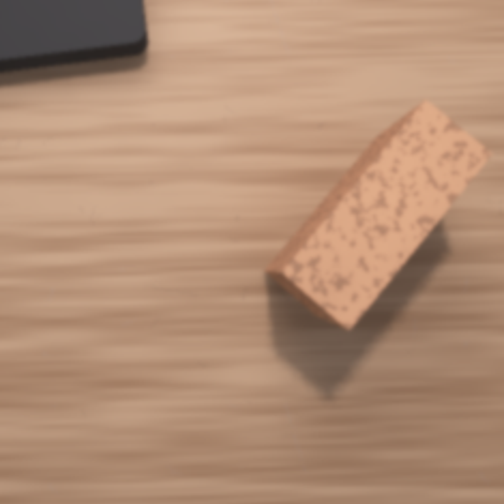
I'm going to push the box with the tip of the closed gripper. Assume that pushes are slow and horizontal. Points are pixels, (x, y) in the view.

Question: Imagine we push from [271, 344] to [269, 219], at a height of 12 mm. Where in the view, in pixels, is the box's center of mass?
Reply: [365, 219]

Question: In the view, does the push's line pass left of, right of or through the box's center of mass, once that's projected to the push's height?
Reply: Left of it

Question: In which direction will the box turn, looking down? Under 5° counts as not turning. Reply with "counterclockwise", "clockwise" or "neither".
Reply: clockwise
